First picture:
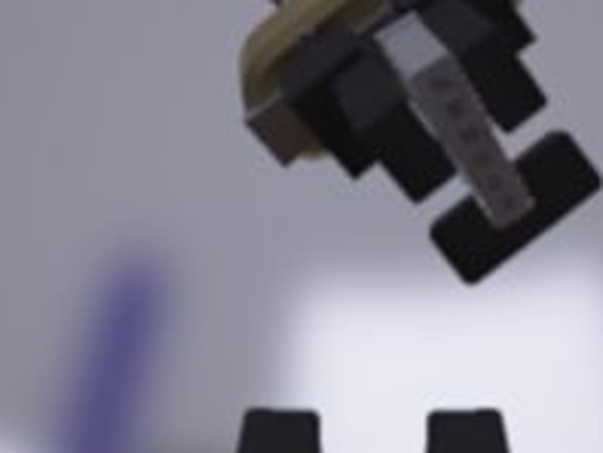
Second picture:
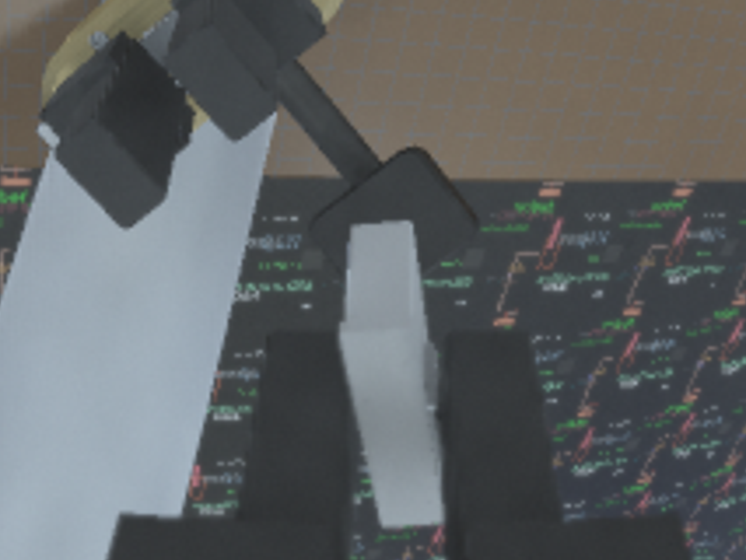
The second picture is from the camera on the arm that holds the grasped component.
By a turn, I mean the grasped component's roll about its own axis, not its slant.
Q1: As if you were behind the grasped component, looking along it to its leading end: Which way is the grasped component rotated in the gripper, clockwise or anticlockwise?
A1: anticlockwise
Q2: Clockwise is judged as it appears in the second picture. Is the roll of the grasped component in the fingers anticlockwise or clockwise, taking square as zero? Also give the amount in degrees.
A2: anticlockwise, 6.4°
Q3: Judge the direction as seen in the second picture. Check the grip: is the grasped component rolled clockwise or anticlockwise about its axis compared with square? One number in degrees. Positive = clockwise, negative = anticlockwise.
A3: -6.4
